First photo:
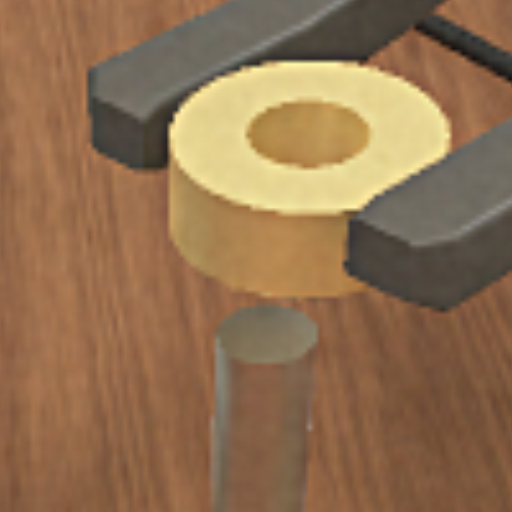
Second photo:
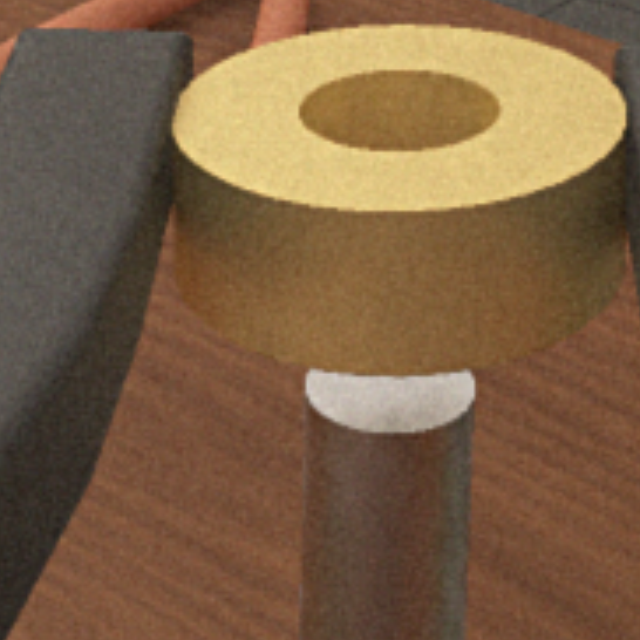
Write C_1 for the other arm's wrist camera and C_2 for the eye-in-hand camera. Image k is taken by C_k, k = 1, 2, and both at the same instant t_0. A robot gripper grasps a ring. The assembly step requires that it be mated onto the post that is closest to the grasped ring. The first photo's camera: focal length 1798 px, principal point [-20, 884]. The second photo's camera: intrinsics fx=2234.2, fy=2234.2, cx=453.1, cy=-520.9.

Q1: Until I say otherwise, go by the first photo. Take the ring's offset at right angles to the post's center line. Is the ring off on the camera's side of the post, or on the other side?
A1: the other side
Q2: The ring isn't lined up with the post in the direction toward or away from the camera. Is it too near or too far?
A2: Too far
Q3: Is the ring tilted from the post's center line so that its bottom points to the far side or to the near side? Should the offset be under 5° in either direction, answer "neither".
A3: neither
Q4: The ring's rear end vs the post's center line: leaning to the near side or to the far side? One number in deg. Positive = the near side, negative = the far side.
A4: +2
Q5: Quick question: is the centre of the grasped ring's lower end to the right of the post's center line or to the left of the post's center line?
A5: right
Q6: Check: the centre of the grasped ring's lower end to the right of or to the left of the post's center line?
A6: right
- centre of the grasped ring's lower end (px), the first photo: [300, 221]
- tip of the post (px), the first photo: [266, 334]
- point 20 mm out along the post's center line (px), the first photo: [279, 79]
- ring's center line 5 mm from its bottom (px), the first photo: [306, 159]
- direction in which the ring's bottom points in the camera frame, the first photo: [0.06, 0.60, 0.80]
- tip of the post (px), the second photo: [390, 385]
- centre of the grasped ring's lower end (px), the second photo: [400, 262]
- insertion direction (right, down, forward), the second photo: [-0.04, 0.99, 0.14]
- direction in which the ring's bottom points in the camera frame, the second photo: [0.00, 0.99, 0.13]
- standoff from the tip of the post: 8 mm
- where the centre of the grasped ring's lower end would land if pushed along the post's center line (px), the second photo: [395, 428]
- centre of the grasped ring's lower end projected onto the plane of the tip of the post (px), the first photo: [294, 313]
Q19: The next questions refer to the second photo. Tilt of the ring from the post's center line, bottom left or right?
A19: right
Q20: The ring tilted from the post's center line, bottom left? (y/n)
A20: no
